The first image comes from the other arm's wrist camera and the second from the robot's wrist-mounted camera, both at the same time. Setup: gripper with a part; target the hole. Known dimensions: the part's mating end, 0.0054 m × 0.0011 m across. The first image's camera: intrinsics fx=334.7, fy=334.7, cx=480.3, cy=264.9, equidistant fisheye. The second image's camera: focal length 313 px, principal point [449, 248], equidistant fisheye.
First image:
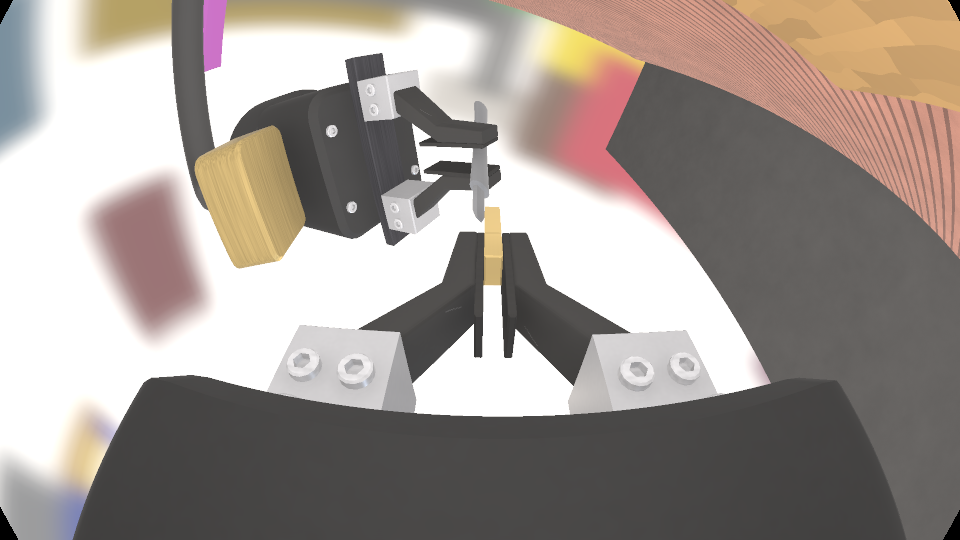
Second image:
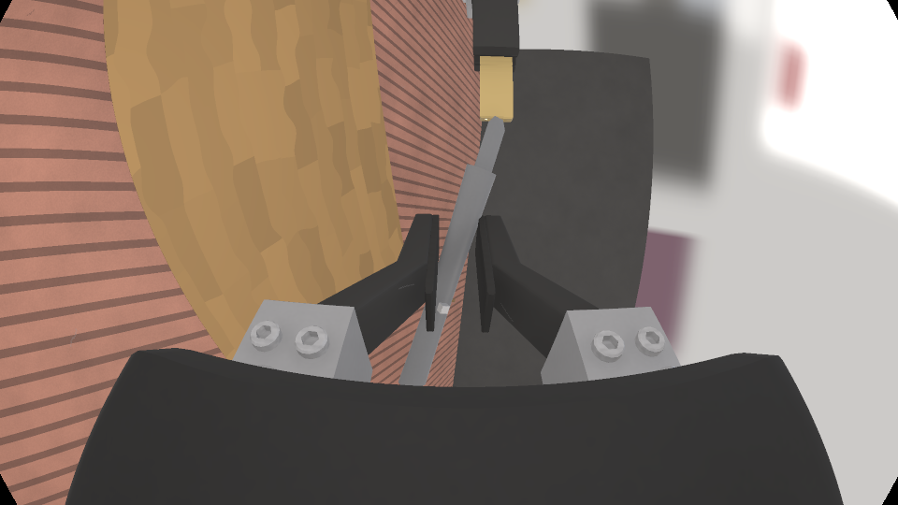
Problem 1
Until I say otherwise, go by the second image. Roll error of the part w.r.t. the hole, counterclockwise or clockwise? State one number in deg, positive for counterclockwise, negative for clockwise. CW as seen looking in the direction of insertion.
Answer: -36
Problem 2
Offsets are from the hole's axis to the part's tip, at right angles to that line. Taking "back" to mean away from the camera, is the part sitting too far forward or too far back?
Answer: too far forward
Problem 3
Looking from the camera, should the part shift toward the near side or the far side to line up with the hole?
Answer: Far side
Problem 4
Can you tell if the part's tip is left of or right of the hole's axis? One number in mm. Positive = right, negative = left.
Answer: 1
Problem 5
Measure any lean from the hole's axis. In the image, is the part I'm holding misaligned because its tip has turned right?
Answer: Yes
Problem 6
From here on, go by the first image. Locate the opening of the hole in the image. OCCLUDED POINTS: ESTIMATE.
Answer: [491, 219]
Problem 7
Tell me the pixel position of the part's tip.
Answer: [479, 219]
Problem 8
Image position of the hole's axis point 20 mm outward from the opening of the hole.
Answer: [491, 192]
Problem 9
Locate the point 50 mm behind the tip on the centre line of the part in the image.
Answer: [480, 133]
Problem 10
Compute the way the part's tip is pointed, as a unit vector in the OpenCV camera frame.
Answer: [-0.01, 0.79, -0.62]
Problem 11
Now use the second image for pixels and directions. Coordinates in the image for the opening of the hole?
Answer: [496, 119]
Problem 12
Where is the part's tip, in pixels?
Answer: [498, 118]
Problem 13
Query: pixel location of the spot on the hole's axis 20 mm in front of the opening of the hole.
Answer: [494, 195]
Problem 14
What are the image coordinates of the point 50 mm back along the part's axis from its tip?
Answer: [437, 305]
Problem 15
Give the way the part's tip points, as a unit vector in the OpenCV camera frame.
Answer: [0.30, -0.94, -0.16]
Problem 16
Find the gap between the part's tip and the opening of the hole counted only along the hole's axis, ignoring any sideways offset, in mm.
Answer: 0 mm
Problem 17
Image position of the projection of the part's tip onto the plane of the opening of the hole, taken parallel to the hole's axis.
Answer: [498, 116]
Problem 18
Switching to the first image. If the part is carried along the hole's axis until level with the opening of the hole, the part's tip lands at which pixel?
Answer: [479, 220]
